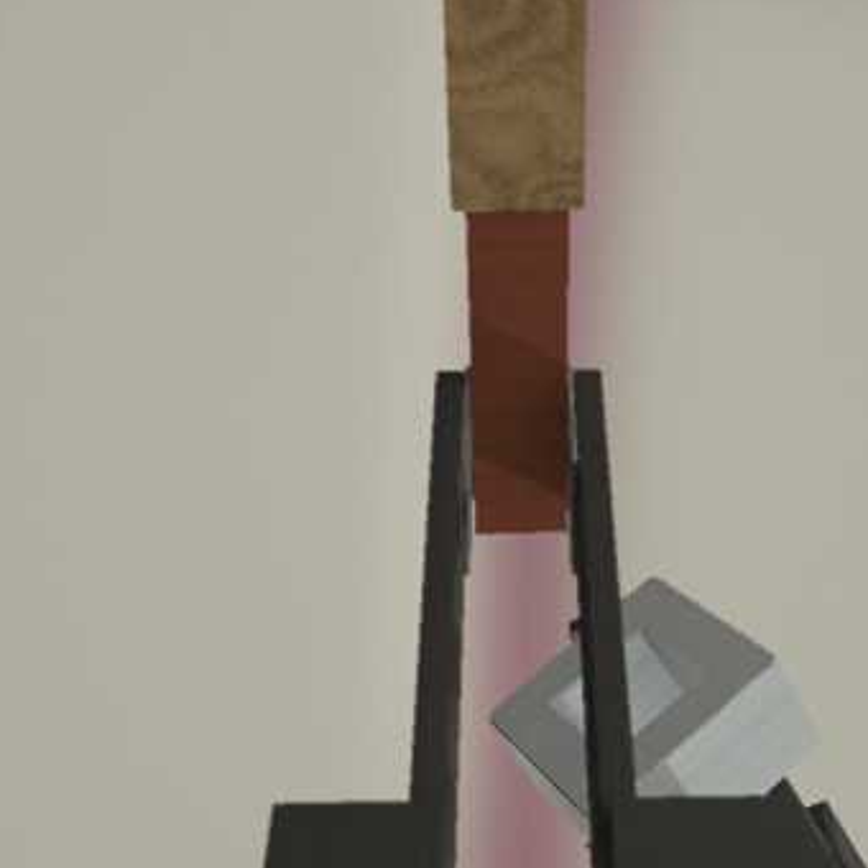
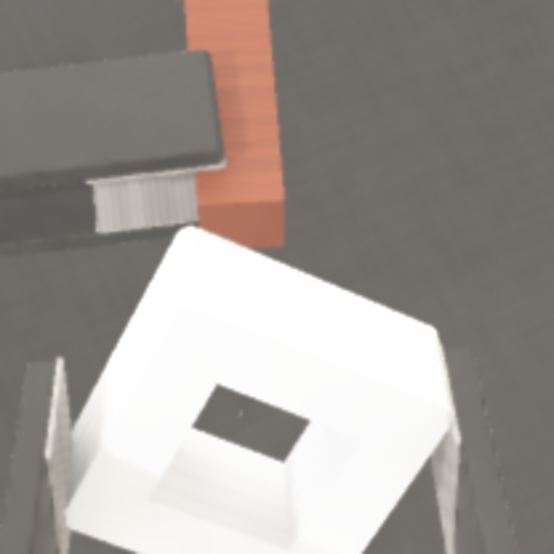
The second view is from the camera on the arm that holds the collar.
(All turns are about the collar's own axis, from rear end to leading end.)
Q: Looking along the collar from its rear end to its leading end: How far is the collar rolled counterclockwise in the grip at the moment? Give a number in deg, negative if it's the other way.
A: -28.0
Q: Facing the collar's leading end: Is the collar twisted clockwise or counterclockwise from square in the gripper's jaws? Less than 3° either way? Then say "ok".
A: counterclockwise
